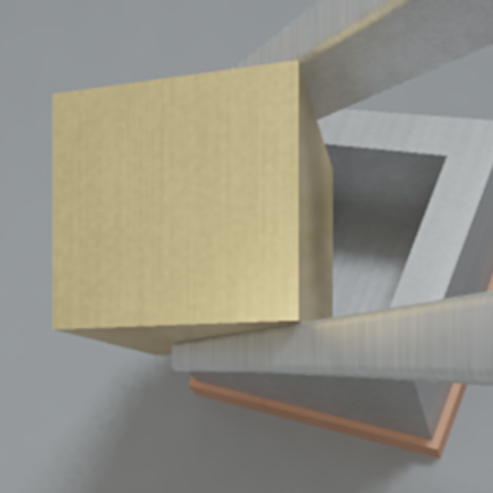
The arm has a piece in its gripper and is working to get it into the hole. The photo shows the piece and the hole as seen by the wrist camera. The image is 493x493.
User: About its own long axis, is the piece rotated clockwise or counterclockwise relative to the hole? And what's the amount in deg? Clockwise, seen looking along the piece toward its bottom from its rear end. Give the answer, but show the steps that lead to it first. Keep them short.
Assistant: Across its bottom, its midline runs from (241, 179) to (241, 353)
Matched to the hole, that would run from (267, 181) to (216, 350)
So it's rolled about 17° counterclockwise
Final answer: counterclockwise, 17 deg

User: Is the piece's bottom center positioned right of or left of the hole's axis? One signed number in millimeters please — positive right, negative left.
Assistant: -11.7

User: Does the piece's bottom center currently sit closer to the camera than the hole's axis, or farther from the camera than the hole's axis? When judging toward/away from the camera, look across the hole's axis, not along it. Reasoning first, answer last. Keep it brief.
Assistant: Bottom at (241, 266), hole at (318, 226)
Gap along the axis ≈ 6.7 mm
Pushed straight in, it lands at (253, 288)
Its miss has a component of 27.6 px closer to the camera
Scale that way ≈ 5.84 px/mm
Offset = 27.6 / 5.84 = 4.7 mm
Final answer: closer

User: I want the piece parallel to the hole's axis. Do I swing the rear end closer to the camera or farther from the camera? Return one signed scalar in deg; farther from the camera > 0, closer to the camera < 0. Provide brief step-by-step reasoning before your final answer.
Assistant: If it were straight, the piece would be seen about 32° from end-on
It's seen about 12° from end-on
Its rear end leans 32 - 12 = 20° closer to the camera, so its bottom points farther from the camera
Final answer: 20
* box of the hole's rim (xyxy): [199, 137, 447, 328]
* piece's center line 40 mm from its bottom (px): (181, 212)
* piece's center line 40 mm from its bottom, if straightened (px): (146, 93)
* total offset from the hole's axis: 12.6 mm
